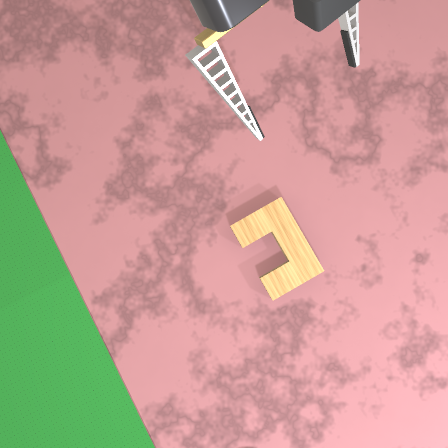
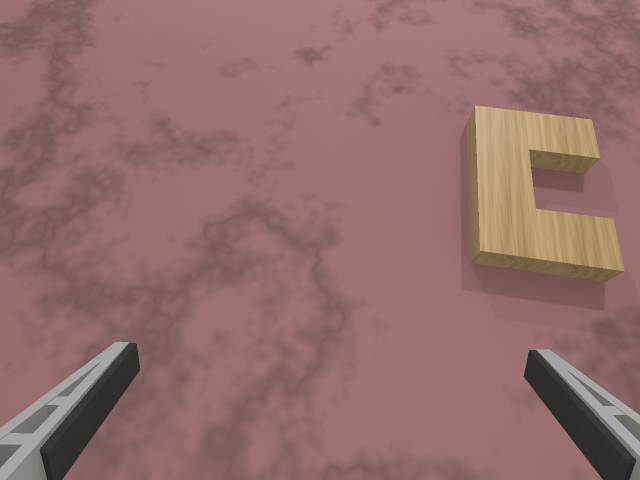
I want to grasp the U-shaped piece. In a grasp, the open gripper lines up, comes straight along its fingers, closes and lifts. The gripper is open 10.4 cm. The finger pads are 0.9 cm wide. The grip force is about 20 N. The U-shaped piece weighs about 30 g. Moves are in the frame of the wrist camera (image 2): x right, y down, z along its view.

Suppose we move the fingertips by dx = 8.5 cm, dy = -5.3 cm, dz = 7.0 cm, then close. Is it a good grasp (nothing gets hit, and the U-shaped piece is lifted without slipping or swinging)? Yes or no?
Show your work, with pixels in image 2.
Open fingertips: (401, 190) and (632, 194)
Their height above the table: 1.8 cm
Way in: clear.
Between the pads: nothing. They close 0.4 cm to the side of it.
Answer: No
